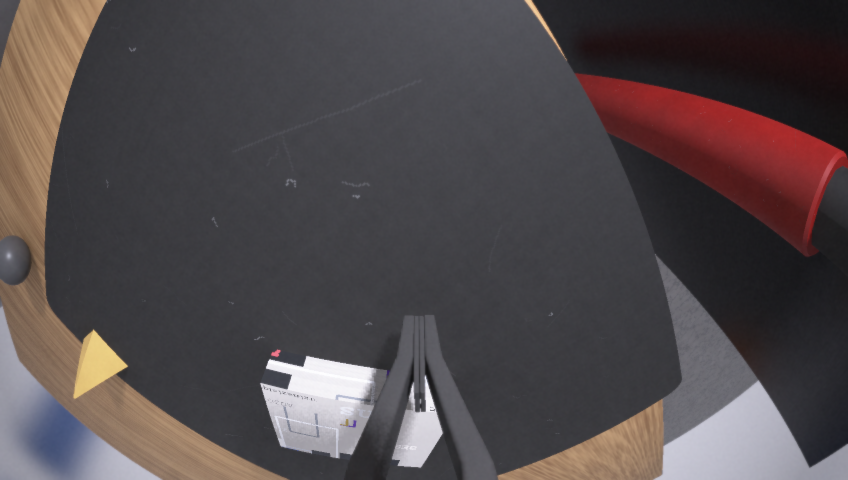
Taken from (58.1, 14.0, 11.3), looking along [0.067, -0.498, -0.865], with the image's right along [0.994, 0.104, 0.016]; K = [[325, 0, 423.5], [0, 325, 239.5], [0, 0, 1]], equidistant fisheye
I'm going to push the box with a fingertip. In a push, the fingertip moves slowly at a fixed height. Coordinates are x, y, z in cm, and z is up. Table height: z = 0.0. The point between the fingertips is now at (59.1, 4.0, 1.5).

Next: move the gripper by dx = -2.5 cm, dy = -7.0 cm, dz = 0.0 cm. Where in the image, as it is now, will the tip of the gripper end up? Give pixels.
(365, 405)

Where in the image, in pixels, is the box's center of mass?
(354, 420)

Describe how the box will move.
It slides along with almost no turn.
